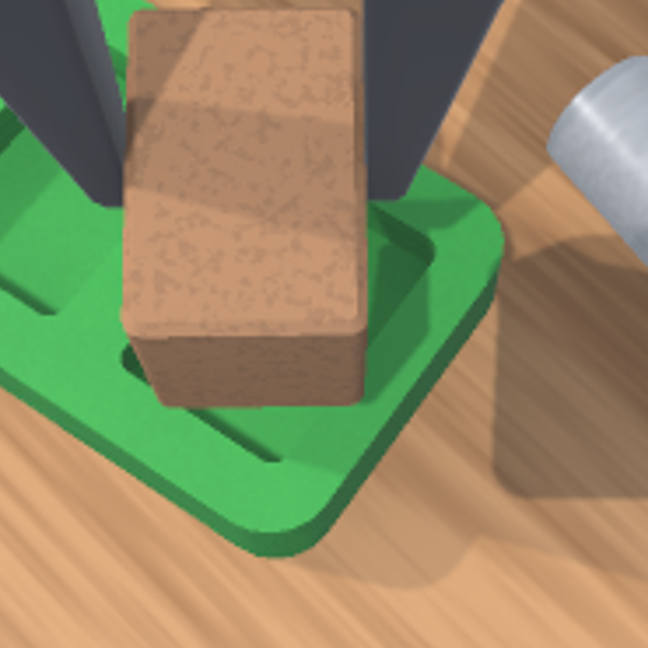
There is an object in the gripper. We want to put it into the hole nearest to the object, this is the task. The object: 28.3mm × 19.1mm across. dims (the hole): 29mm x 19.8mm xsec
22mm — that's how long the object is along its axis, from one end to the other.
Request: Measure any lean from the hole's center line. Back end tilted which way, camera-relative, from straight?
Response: Toward the camera.
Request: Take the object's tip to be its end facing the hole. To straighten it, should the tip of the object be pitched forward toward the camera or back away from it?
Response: The tip should be pitched forward toward the camera.
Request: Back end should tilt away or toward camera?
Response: away
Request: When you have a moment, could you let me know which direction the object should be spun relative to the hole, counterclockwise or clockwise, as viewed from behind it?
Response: Clockwise
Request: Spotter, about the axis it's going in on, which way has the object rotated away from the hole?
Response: Counterclockwise
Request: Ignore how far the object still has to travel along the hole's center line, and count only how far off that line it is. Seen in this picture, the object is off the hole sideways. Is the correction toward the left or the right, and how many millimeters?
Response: Toward the right, 1.4 mm
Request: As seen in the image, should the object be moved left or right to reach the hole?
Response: Right
